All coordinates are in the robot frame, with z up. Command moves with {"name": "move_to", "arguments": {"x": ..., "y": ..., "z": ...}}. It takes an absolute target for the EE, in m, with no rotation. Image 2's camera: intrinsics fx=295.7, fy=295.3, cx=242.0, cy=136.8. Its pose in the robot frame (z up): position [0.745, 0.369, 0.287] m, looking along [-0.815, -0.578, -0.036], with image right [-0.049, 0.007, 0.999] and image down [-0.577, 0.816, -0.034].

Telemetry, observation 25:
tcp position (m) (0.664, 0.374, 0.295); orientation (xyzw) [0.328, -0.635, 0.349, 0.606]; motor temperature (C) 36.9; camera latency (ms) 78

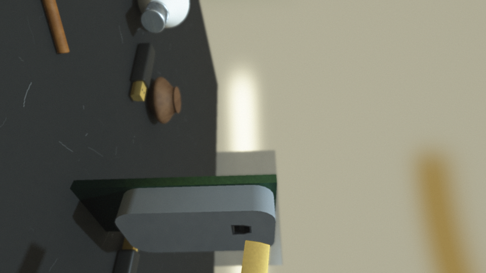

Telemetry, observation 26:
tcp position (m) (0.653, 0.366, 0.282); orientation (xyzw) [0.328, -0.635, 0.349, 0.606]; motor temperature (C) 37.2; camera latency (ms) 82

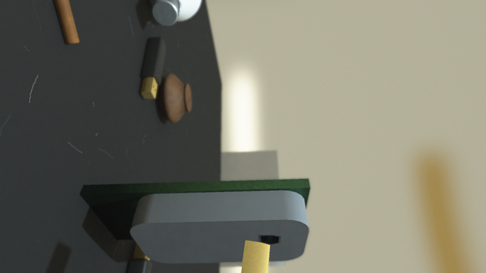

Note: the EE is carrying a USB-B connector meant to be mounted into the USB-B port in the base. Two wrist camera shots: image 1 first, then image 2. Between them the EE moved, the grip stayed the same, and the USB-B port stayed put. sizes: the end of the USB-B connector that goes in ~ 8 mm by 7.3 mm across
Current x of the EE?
0.653 m
